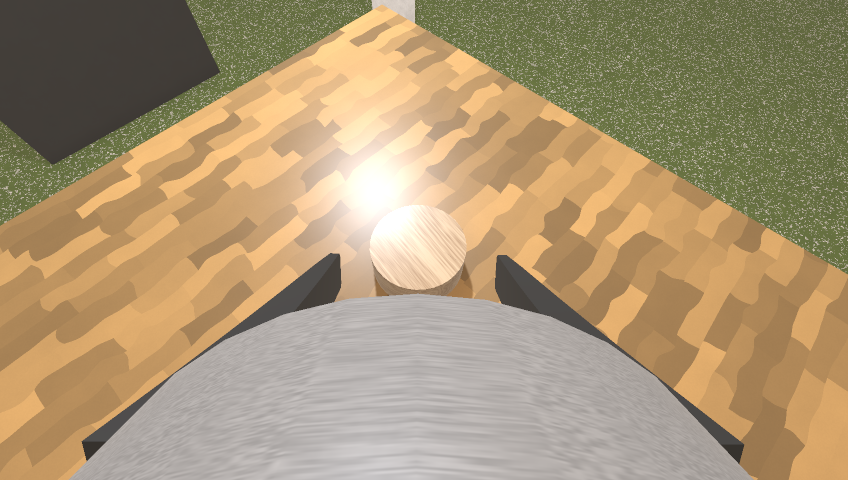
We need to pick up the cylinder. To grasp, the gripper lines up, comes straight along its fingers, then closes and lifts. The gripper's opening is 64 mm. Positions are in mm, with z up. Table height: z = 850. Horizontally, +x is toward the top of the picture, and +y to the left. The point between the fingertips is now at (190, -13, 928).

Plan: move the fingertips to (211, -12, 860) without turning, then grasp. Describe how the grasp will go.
It slips out as the fingers close.
